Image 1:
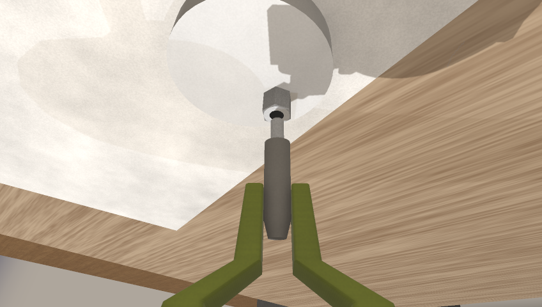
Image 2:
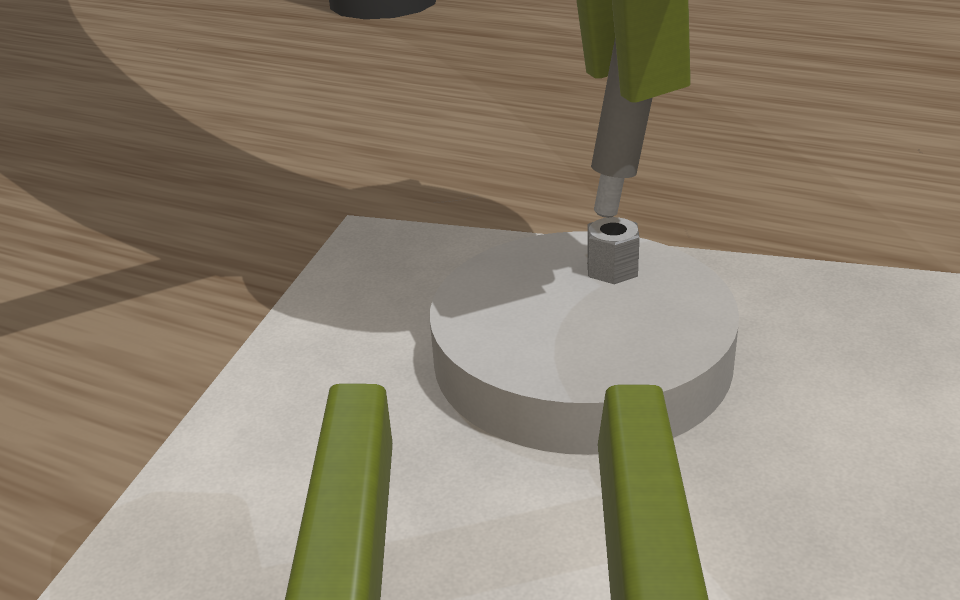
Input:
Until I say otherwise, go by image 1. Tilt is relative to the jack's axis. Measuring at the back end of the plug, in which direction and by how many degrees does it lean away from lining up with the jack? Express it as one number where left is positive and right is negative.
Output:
-2°

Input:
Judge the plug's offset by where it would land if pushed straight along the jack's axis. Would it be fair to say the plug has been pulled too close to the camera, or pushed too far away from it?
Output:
pulled

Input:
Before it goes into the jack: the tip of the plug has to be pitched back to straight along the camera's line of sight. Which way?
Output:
Away from the lens

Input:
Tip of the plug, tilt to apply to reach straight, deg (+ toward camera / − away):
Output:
-11°
